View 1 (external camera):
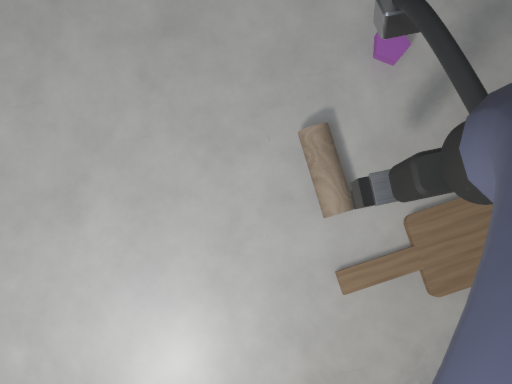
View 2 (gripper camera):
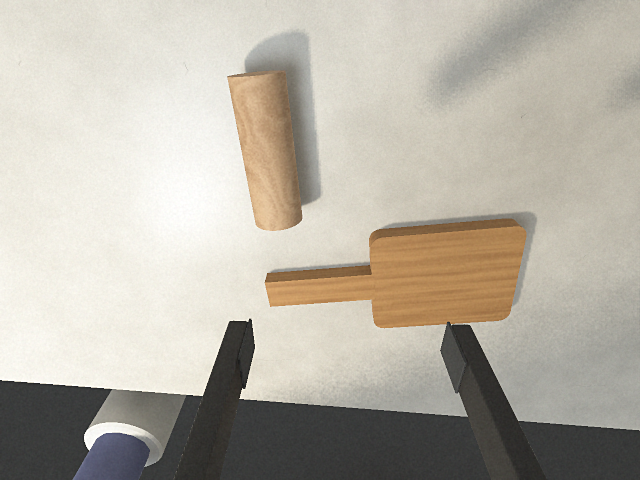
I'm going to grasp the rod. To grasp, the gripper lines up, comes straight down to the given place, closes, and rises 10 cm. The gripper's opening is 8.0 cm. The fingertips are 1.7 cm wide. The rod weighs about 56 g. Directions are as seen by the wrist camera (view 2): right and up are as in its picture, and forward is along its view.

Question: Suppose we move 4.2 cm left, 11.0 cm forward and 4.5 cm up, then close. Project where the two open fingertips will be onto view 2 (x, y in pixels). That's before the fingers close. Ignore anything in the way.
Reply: (225, 232) and (333, 234)

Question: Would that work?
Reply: No.
